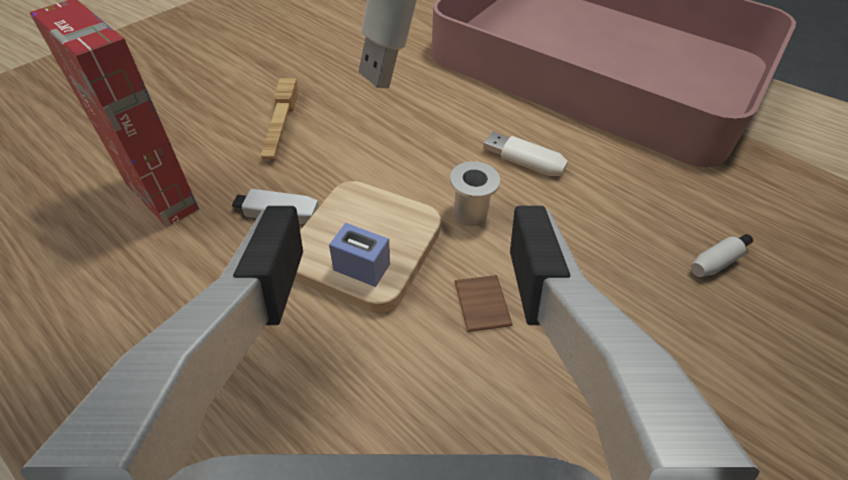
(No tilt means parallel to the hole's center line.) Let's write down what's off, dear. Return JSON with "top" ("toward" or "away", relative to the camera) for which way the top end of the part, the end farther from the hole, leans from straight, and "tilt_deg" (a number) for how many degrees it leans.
{"top": "away", "tilt_deg": 14}
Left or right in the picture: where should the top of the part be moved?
Left
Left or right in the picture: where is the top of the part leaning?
Right
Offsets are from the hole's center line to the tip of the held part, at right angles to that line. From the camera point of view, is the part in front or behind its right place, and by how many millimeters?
In front, 8.0 mm
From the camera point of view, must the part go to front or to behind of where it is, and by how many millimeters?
To behind, 8.0 mm
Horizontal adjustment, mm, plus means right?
-9.5 mm
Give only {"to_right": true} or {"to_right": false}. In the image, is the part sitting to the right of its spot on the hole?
{"to_right": true}
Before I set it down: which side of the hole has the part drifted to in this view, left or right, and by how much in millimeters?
Right, 9.5 millimeters
